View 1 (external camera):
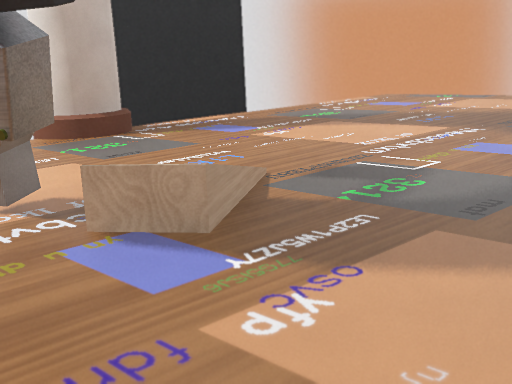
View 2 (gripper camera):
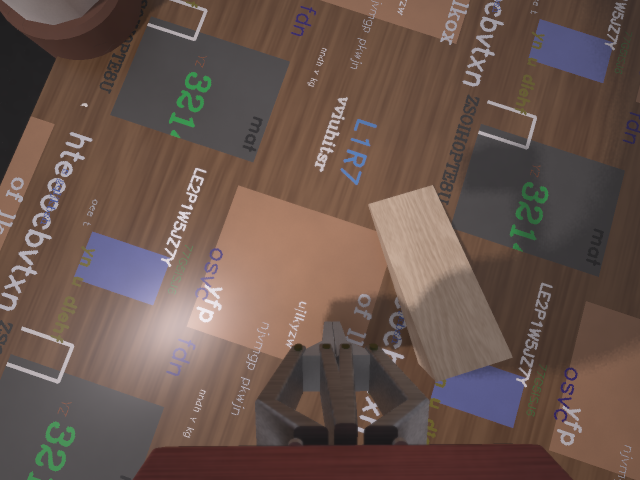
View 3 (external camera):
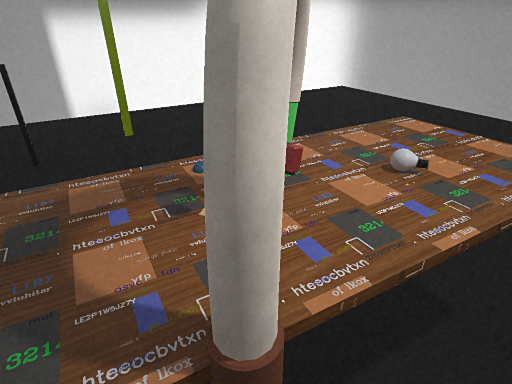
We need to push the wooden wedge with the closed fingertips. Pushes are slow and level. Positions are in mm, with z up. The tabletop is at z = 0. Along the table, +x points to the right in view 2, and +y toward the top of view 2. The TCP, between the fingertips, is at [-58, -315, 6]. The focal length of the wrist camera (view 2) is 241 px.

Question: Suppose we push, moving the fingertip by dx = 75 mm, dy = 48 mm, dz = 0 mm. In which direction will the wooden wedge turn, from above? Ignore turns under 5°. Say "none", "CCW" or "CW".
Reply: CW
